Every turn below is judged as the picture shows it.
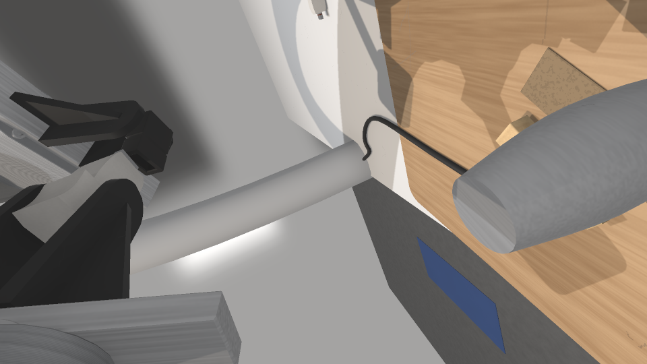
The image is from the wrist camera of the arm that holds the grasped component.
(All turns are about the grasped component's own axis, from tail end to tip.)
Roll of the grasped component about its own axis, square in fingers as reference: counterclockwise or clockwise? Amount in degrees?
17.1 degrees counterclockwise
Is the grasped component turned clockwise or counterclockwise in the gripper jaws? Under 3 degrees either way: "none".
Counterclockwise
